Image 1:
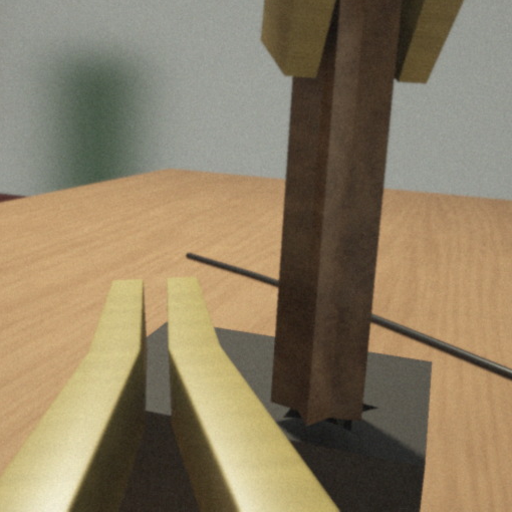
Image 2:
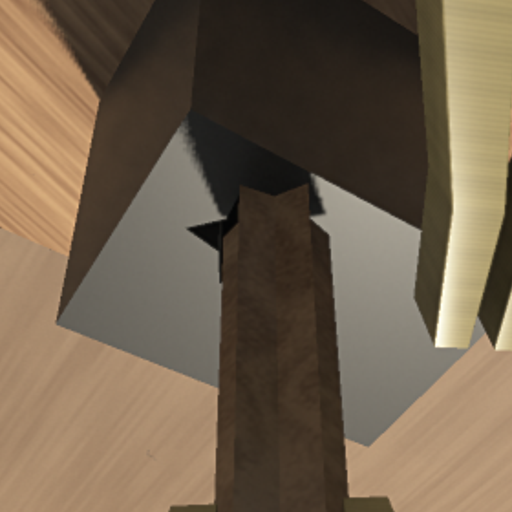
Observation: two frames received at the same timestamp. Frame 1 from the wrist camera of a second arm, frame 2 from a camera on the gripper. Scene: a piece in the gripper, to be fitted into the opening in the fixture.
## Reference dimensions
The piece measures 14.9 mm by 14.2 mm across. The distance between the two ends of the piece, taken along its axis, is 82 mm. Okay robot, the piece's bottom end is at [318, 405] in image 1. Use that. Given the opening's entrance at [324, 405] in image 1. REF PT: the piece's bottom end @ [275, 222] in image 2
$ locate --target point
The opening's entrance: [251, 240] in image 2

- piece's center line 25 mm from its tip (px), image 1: [330, 257]
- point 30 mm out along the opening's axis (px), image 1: [338, 236]
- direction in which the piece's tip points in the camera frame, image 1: [-0.05, 0.98, 0.20]
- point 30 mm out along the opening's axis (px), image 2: [248, 392]
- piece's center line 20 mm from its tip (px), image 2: [277, 319]
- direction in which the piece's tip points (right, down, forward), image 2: [-0.08, -0.74, 0.67]
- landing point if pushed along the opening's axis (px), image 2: [275, 209]
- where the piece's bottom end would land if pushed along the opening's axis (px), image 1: [316, 421]

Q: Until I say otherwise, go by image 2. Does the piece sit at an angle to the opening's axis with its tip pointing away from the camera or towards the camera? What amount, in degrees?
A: away, 1°

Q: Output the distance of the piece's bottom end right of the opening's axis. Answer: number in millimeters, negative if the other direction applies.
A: 3.5

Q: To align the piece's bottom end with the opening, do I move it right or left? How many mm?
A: left, 3.5 mm

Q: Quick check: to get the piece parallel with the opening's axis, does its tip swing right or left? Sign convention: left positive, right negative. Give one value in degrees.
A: 0

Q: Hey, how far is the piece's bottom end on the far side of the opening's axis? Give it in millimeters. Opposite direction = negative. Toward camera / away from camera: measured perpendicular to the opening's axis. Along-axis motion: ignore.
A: -5.8

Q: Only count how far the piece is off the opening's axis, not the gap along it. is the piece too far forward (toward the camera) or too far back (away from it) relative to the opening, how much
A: too far forward, 5.8 mm

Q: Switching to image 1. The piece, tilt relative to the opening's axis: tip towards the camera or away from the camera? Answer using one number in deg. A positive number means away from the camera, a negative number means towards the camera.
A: 1
